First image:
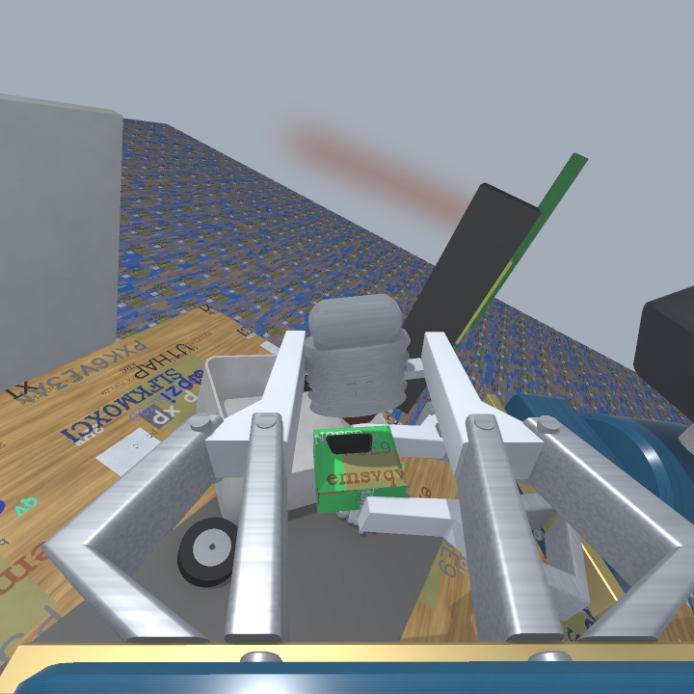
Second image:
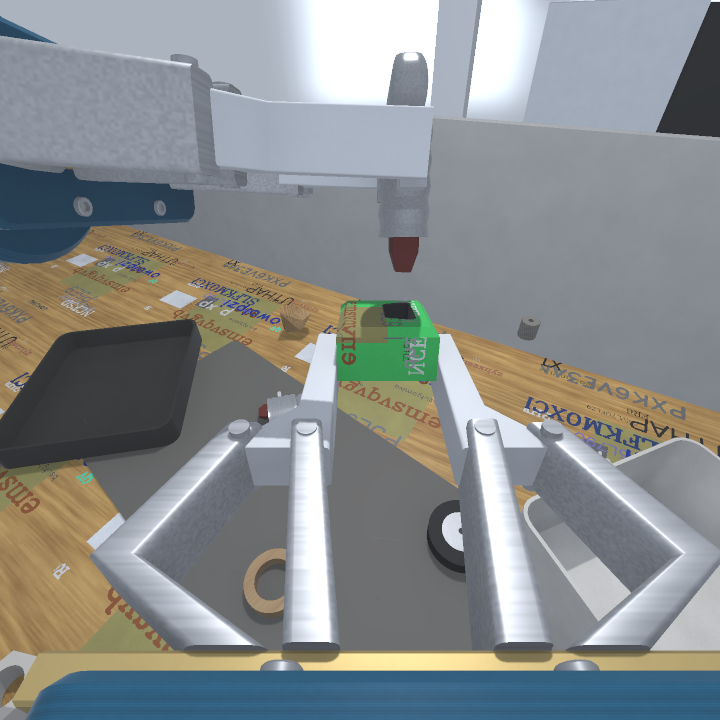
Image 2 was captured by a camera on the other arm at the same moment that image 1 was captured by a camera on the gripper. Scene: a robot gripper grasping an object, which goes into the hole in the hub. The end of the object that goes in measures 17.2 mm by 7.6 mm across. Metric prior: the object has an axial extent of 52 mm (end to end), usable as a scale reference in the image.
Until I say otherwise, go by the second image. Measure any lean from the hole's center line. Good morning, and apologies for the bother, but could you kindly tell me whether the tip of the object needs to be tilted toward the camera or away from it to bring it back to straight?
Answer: Away
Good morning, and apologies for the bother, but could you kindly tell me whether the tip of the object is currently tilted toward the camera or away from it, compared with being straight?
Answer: Toward
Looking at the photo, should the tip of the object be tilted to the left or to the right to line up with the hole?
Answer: To the left.
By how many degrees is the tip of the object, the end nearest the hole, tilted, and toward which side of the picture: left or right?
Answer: 2° to the right
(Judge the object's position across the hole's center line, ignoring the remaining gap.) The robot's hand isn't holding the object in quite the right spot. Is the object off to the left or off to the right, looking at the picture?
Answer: It's off to the right.
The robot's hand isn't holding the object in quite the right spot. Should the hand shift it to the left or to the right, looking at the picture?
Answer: It should shift it to the left.
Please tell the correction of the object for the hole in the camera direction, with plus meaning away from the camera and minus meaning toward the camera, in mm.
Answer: +2.4 mm
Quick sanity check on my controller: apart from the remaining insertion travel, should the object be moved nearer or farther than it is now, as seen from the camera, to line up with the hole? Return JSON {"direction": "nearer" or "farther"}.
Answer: {"direction": "farther"}
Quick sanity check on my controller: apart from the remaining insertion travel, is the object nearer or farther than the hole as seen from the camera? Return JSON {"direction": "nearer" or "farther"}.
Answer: {"direction": "nearer"}
